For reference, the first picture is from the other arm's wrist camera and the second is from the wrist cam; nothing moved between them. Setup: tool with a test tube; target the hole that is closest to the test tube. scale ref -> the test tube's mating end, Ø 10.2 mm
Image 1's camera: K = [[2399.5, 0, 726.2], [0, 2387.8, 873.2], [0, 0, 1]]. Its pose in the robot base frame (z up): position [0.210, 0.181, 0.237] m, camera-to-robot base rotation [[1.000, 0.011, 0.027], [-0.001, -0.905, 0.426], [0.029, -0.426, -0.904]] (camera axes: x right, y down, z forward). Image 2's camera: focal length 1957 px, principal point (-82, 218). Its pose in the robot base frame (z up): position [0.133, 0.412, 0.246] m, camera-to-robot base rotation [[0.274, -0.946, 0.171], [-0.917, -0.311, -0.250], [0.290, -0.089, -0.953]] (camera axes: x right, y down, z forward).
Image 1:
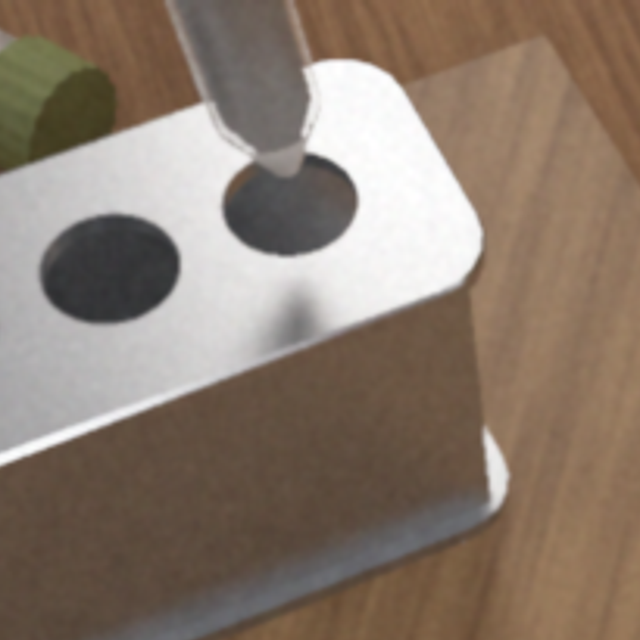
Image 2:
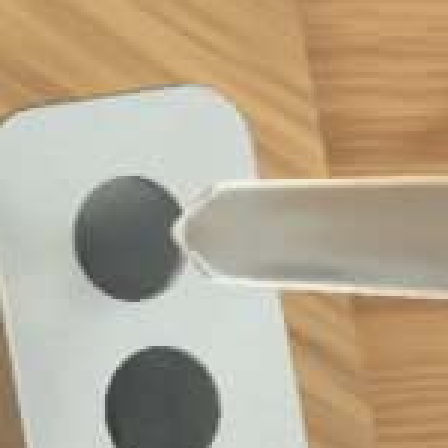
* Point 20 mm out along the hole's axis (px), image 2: (213, 222)
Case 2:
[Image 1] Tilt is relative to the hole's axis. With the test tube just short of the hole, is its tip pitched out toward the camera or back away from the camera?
Back away from the camera
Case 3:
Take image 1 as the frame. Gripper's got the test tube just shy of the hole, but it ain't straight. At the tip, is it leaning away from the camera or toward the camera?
Away
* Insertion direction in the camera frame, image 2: [-0.29, 0.09, 0.95]
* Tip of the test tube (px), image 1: (286, 165)
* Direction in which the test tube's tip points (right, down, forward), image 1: [0.03, 0.31, 0.95]
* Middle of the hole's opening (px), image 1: (290, 202)
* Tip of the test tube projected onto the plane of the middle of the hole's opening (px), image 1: (297, 221)
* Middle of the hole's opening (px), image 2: (132, 238)
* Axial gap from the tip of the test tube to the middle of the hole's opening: 0.77 cm
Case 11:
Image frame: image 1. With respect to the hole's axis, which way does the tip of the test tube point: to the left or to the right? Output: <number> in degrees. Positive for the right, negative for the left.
5
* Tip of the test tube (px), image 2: (182, 231)
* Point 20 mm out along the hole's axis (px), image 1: (260, 51)
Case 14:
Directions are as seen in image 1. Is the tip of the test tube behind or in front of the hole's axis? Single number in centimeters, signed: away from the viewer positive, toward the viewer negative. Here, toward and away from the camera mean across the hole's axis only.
-0.24
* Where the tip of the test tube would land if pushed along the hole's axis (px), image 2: (152, 237)
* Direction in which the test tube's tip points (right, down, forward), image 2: [-0.38, 0.00, 0.92]
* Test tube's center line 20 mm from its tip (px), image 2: (291, 234)
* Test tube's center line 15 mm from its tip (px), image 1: (251, 64)
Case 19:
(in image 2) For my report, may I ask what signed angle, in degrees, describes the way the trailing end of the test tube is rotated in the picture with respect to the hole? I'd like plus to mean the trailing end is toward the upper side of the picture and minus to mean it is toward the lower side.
-6°
